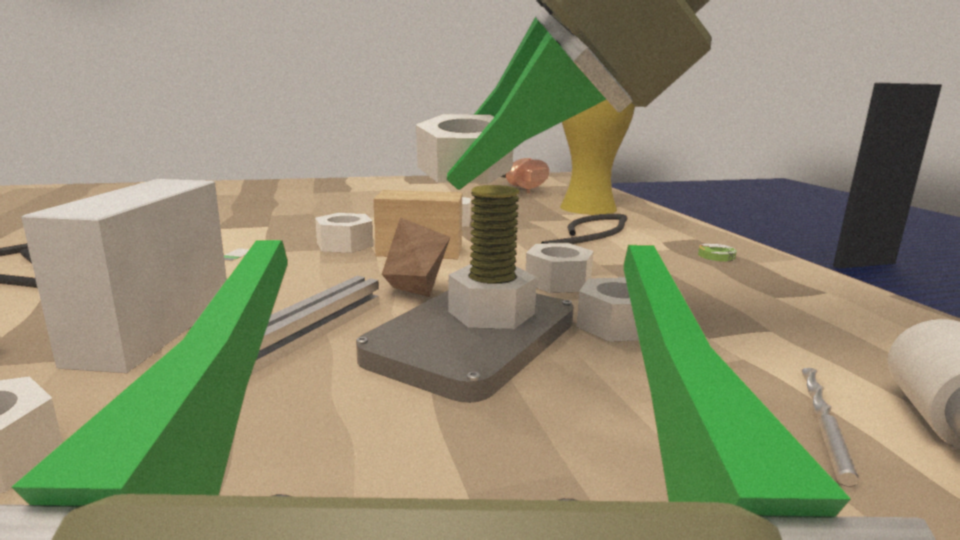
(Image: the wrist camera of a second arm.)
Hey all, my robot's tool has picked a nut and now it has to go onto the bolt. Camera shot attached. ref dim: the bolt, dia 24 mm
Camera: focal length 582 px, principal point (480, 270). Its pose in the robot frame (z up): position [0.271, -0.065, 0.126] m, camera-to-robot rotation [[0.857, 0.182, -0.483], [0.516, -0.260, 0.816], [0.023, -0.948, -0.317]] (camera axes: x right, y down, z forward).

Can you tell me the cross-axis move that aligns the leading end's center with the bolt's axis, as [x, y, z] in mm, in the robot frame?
[10.6, 10.7, 0.0]
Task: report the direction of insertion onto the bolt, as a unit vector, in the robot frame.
[0.00, 0.00, -1.00]
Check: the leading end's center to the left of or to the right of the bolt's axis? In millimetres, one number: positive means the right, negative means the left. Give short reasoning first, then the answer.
Leading end at (465, 168), bolt at (495, 188)
Gap along the axis ≈ 9.8 mm
Pushed straight on, it lands at (464, 189)
Its miss has a component of 30.6 px to the left
Scale that way ≈ 2.1 px/mm
Offset = 30.6 / 2.1 = 14.6 mm
=> -14.6
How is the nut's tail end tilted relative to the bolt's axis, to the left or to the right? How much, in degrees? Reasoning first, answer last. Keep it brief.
Leading end at (465, 168)
20 mm back along its center line: (465, 126)
If it were straight, that would be at (465, 124)
The difference has a component of 0.4 px to the left
At about 2.21 px/mm, that's 0.4 / 2.21 = 0.2 mm
Its tail end leans asin(0.2 / 20) = 1° that way, so its leading end points to the right
=> Left, 1°
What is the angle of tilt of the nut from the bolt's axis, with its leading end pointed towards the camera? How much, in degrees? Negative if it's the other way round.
-11
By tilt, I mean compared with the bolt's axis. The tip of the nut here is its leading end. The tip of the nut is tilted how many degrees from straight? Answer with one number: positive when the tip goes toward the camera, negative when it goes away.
-11°
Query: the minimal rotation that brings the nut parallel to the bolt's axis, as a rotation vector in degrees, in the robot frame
[-9, -5, 0]
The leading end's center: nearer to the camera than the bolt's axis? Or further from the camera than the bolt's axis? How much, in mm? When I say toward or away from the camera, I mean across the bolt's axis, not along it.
Hard to tell from this view: probably between 13.0 mm nearer and 1.0 mm nearer. A closer look or another angle would help.
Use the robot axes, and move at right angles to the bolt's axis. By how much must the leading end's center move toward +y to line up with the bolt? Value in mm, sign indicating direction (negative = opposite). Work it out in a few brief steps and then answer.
Move to the right ≈ 14.6 mm, along [0.86, 0.51, 0.00]
Move further from the camera ≈ 3.8 mm, along [-0.51, 0.86, 0.00]
y: 14.6 × 0.51 + 3.8 × 0.86 = 10.7 mm
=> 10.7
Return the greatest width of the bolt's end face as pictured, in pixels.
45 px
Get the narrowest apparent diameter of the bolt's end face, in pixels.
8 px
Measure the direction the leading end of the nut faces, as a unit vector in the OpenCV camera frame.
[-0.01, 0.87, 0.49]
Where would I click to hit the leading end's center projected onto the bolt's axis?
(496, 168)
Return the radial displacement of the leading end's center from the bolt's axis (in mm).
15.1 mm
